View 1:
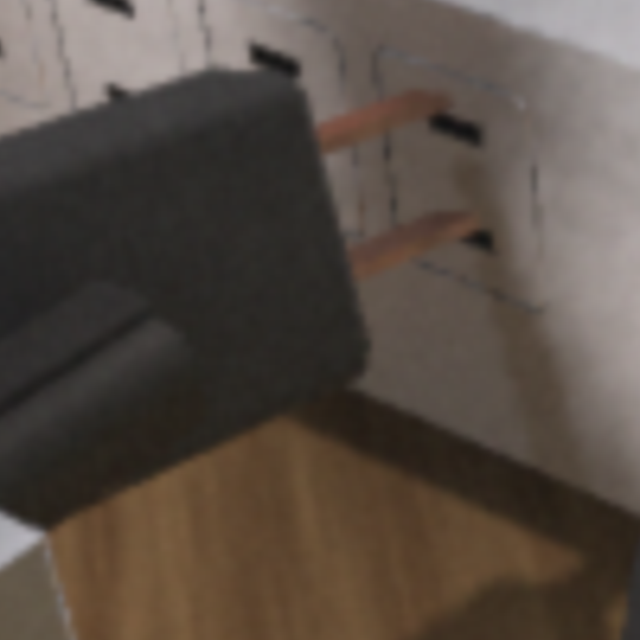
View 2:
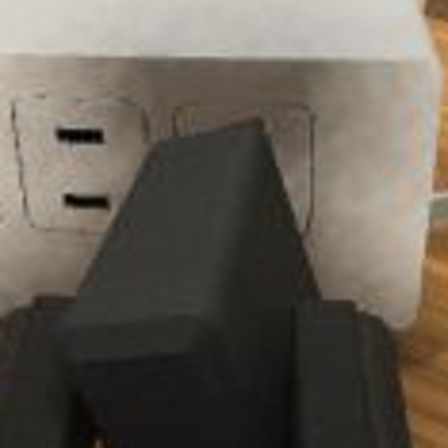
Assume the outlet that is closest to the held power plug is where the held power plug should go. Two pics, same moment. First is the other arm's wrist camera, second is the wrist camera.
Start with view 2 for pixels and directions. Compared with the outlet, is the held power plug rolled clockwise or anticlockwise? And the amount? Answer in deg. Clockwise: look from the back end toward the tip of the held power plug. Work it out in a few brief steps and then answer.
Across its tip, its midline runs from [235, 164] to [275, 156]
Matched to the outlet, that would run from [234, 159] to [276, 162]
So it's rolled about 17° anticlockwise
Answer: Anticlockwise, 17°

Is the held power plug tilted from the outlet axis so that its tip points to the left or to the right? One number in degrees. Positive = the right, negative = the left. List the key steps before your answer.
Tip at [255, 161]
50 mm back along its center line: [196, 377]
If it were straight, that would be at [246, 410]
The difference has a component of 50.7 px to the left
At about 9.72 px/mm, that's 50.7 / 9.72 = 5.2 mm
Its back end leans asin(5.2 / 50) = 6° that way, so its tip points to the right
Answer: 6

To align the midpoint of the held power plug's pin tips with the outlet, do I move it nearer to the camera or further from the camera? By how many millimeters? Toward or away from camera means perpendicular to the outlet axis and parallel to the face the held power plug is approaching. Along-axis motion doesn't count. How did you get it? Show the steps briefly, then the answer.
View 2: tip at [255, 161], outlet at [244, 175]
View 1: tip at [448, 158], outlet at [460, 181]
Let g be the gap along the axis, d the offset away from view 2's camera, and s the offset to the right in view 2
s ≈ 1.5 mm
In view 2 it looks -2.3 mm out along the axis: 0.57 g + 0.82 d - 0.01 s = -2.3
In view 1 it looks -0.3 mm out along the axis: 0.79 g + 0.41 d - 0.45 s = -0.3
Solving: g = 3.0 mm, d = -4.9 mm
Answer: Further, 4.9 mm

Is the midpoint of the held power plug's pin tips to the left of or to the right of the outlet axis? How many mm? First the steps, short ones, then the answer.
Tip at [255, 161], outlet at [244, 175]
Gap along the axis ≈ 3.0 mm
Pushed straight in, it lands at [255, 150]
Its miss has a component of 9.9 px to the right
Scale that way ≈ 6.54 px/mm
Offset = 9.9 / 6.54 = 1.5 mm
Answer: Right, 1.5 mm

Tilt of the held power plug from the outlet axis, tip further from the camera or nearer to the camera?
Further

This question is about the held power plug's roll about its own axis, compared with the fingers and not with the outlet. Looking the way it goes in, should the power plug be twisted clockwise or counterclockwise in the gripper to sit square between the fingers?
It should be twisted clockwise in the gripper.

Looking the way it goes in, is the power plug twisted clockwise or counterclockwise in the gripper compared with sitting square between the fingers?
It's twisted counterclockwise in the gripper.
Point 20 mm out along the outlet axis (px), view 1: [319, 270]
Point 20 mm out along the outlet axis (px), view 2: [240, 255]
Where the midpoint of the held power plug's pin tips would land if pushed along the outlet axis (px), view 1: [468, 145]
